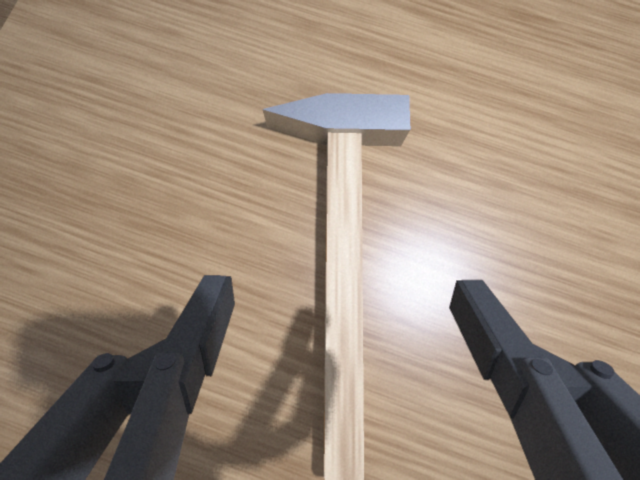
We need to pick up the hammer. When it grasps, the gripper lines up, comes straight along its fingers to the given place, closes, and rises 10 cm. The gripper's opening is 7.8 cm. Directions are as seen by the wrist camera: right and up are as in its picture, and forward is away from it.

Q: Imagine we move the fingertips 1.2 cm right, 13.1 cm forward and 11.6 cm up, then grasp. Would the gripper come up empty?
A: Yes.

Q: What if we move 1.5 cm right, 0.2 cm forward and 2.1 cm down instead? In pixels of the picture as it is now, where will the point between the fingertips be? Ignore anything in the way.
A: (383, 348)

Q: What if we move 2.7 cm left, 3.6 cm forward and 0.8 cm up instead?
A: (278, 262)

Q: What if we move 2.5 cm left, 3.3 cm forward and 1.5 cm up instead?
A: (283, 247)

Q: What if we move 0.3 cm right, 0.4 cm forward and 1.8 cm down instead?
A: (349, 339)

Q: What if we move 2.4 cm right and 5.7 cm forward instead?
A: (382, 275)

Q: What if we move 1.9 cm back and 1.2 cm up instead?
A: (347, 260)

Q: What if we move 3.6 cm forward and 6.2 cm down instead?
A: (337, 415)

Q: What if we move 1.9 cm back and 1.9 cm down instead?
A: (347, 365)
